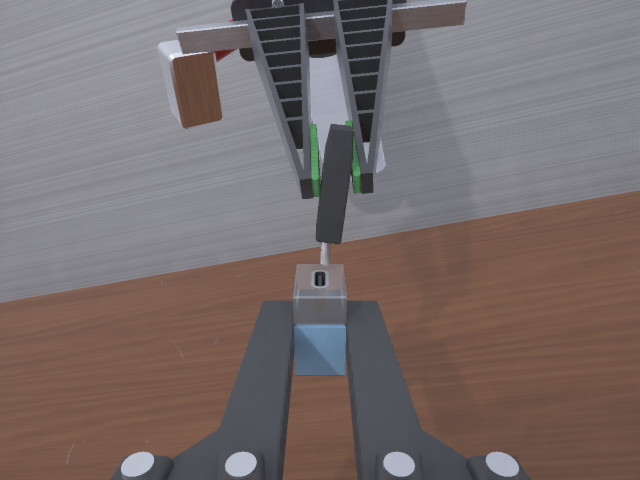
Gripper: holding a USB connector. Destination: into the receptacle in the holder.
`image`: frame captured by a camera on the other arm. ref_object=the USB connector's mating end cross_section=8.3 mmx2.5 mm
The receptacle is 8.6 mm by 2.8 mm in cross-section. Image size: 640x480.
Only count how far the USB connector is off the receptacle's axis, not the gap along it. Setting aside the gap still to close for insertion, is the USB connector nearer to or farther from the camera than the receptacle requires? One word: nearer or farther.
farther
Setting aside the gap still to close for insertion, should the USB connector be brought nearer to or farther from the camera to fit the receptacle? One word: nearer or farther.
nearer
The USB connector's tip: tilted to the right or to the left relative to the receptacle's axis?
left
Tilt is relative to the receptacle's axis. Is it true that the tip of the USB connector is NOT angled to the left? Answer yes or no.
no
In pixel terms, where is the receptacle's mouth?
x=320, y=278
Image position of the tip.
x=324, y=259
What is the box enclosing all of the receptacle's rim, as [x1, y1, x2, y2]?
[314, 271, 325, 286]
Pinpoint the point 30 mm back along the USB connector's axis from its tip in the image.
x=338, y=149
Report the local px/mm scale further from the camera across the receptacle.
1.8
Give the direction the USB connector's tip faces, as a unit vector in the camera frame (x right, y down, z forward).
[-0.11, 0.92, 0.38]
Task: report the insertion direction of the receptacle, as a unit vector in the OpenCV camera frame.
[0.00, 0.92, 0.38]
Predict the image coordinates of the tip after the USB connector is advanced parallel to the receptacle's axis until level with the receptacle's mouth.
x=324, y=267
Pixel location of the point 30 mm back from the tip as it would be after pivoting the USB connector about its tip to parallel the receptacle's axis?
x=325, y=148
